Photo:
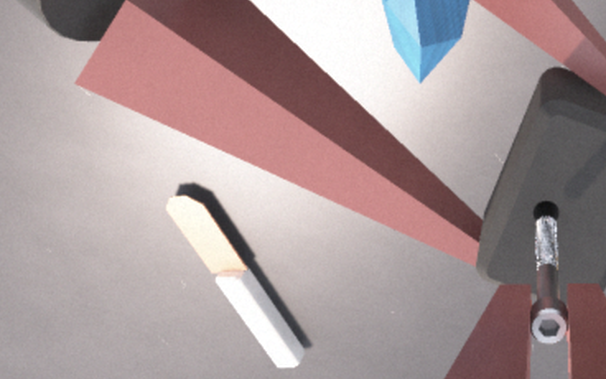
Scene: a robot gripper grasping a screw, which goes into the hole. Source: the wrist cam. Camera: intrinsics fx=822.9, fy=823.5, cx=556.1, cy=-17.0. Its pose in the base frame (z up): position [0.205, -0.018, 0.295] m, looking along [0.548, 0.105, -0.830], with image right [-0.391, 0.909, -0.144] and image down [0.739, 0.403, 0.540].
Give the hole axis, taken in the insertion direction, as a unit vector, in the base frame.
[0.38, 0.01, -0.92]
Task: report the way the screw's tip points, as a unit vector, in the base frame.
[0.39, -0.01, -0.92]
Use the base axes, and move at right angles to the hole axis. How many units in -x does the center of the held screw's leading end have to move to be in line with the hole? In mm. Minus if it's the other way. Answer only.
1.6
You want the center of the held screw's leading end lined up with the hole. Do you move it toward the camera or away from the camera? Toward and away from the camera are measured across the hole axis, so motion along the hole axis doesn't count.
toward
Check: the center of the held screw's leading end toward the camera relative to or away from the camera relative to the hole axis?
away
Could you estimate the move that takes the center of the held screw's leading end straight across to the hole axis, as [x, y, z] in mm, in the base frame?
[-1.6, -0.7, -0.7]
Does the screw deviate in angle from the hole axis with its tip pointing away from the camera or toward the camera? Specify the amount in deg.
0°
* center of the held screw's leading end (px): (545, 224)
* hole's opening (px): (546, 212)
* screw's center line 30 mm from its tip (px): (548, 317)
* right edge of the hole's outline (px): (559, 212)
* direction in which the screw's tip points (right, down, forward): [-0.03, -0.21, 0.98]
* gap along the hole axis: 1.3 mm
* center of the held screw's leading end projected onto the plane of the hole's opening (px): (545, 221)
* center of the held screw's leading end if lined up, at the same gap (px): (546, 216)
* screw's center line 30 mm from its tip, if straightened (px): (545, 317)
